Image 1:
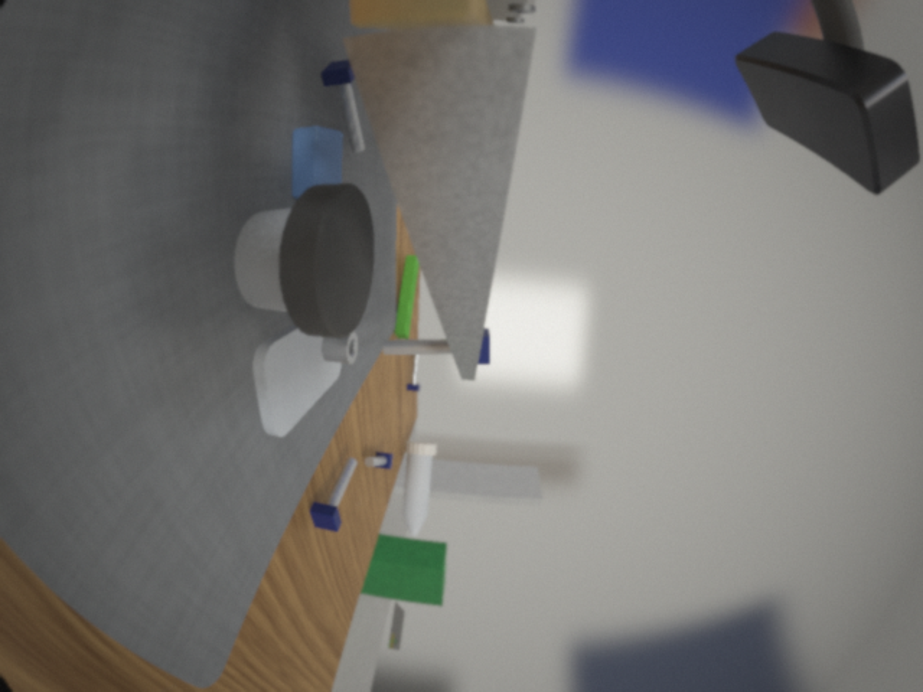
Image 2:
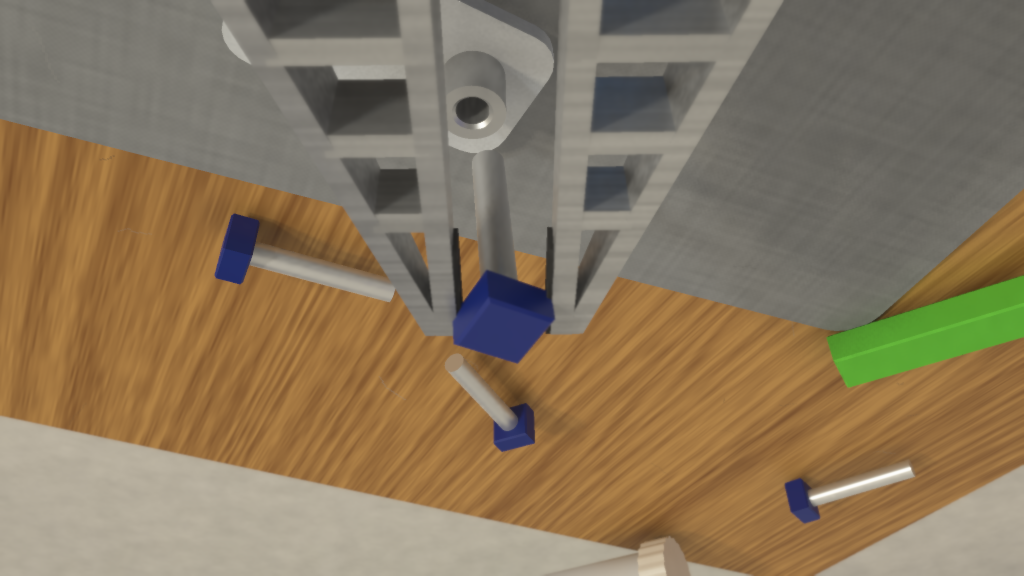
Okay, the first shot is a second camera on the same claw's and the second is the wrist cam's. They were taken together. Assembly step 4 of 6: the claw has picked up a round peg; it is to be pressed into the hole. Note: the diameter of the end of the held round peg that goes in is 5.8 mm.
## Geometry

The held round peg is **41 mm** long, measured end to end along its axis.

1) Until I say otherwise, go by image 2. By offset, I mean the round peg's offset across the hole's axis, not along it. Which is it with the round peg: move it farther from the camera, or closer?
Move it closer to the camera, 1.1 mm.
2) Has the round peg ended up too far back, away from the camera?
Yes
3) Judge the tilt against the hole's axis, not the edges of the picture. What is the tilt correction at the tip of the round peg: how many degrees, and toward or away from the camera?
5° toward the camera
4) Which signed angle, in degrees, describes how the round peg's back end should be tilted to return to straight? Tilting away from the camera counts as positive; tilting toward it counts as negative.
+5°
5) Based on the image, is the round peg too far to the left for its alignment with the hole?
No
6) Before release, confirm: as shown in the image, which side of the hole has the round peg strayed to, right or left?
Right
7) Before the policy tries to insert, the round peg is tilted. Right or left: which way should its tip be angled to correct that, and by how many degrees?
Right, 3 degrees
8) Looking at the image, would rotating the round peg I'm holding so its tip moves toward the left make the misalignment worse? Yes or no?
Yes
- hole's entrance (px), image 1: (352, 348)
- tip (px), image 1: (384, 347)
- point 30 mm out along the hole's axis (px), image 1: (427, 354)
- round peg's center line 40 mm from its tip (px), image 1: (487, 346)
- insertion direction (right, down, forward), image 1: [-1.00, -0.08, 0.01]
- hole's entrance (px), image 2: (472, 113)
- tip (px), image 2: (488, 163)
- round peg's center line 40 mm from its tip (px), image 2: (503, 330)
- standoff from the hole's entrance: 1.24 cm
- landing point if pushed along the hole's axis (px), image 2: (488, 118)
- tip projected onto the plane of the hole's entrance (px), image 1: (355, 344)
